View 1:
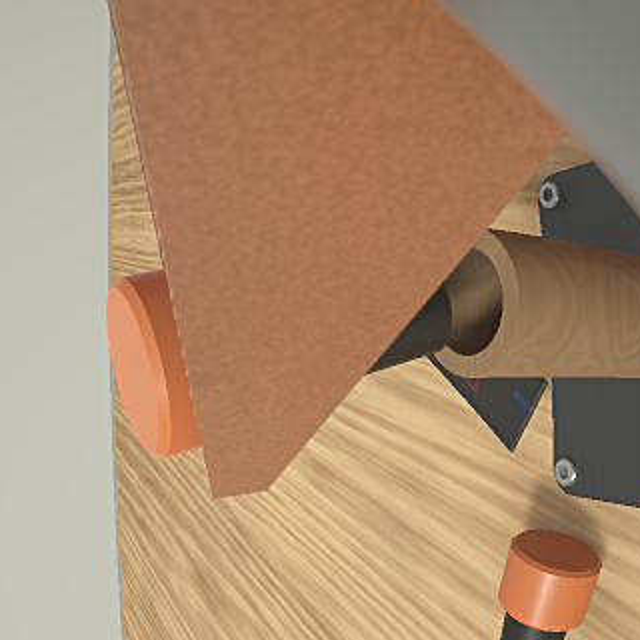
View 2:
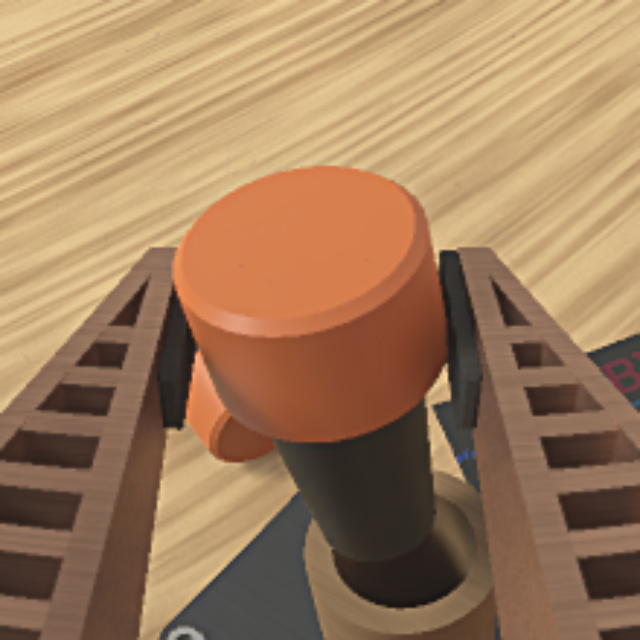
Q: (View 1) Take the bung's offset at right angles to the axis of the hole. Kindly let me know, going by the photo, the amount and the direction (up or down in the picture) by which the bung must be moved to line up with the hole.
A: Up, 1.6 mm
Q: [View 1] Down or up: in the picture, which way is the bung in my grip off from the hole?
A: down
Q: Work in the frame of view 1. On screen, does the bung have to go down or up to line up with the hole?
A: Up
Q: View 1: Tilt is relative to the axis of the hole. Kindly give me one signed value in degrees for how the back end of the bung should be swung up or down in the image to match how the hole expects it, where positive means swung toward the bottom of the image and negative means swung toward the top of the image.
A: -9°
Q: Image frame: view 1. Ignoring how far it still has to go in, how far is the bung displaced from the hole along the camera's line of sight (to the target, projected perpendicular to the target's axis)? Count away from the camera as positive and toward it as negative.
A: -2.1 mm
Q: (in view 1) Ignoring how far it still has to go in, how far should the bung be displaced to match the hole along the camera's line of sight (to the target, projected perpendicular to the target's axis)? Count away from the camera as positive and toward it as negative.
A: +2.1 mm
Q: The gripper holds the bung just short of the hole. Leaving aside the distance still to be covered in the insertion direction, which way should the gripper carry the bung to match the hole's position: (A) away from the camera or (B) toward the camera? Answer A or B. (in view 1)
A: A
